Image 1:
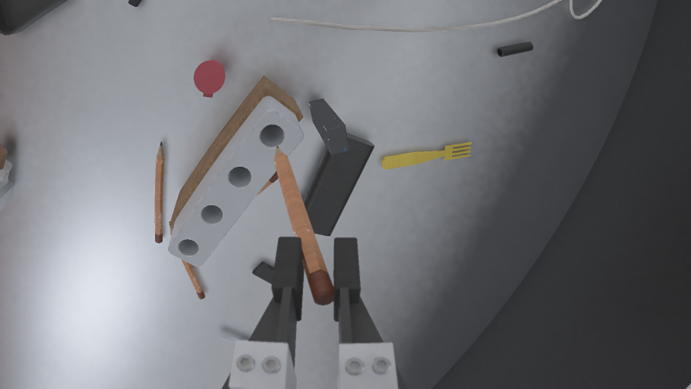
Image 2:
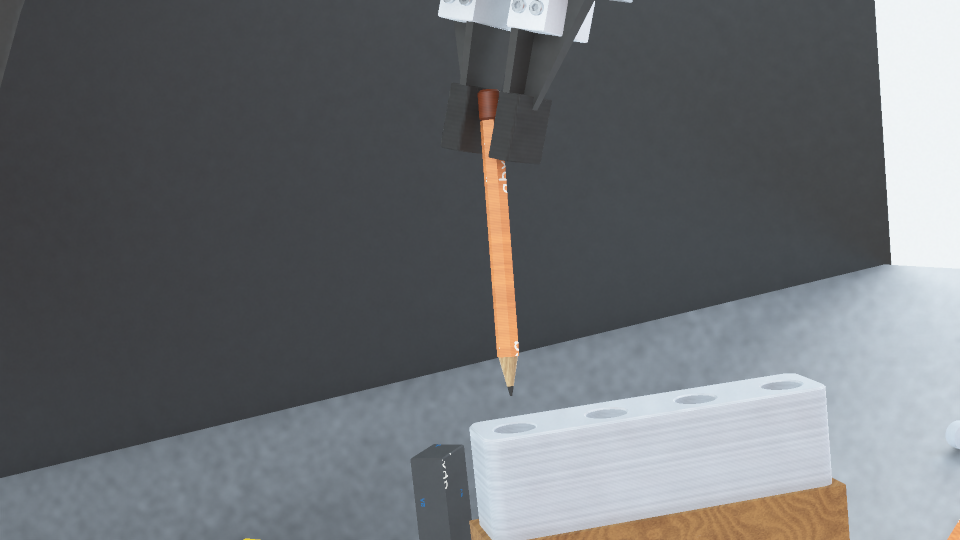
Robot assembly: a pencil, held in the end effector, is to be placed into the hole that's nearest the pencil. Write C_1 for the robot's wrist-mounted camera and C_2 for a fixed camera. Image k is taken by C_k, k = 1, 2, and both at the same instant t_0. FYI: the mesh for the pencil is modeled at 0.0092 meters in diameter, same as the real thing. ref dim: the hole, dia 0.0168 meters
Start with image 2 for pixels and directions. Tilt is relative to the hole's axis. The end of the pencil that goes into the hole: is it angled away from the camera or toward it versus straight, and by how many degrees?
Toward the camera, 8°
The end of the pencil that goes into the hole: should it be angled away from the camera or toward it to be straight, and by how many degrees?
Away from the camera, 8°
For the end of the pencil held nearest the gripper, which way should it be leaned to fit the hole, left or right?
left
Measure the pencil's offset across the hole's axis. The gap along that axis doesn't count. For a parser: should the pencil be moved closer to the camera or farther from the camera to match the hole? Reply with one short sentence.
It should be moved closer to the camera.
